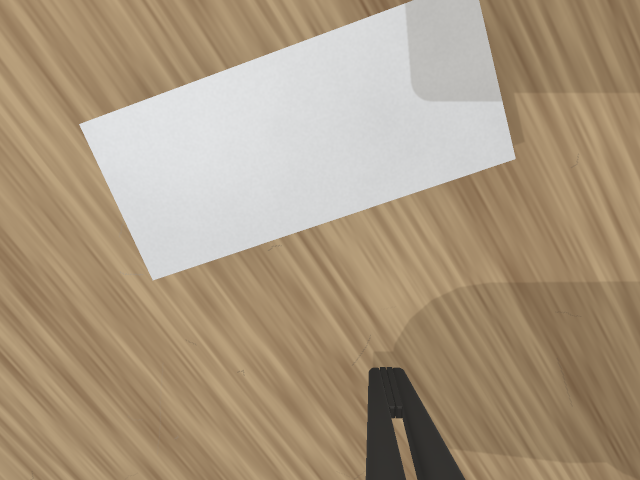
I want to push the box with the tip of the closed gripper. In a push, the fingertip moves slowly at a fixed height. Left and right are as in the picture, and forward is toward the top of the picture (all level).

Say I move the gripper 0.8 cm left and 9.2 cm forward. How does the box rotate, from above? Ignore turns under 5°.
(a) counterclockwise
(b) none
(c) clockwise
a

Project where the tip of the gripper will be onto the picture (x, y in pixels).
(366, 55)
